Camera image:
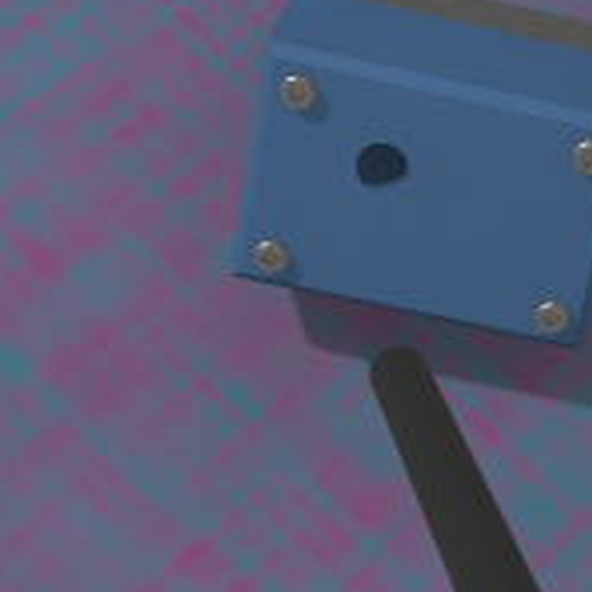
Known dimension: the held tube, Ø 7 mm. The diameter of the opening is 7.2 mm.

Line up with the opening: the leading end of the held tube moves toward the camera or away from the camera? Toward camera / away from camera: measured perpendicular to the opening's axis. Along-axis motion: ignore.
Toward
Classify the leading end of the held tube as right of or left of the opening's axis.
Right
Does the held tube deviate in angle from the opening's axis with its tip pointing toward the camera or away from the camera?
Away
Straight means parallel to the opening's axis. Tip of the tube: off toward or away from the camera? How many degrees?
Away, 14°
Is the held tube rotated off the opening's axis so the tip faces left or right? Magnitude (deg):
Left, 11°
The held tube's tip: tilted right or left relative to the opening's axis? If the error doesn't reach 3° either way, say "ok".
Left
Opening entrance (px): [382, 167]
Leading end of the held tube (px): [398, 374]
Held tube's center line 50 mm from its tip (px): [470, 532]
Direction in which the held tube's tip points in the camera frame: [-0.25, -0.29, 0.92]
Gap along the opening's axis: 43.3 mm
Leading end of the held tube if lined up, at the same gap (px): [334, 308]
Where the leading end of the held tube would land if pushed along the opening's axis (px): [436, 226]
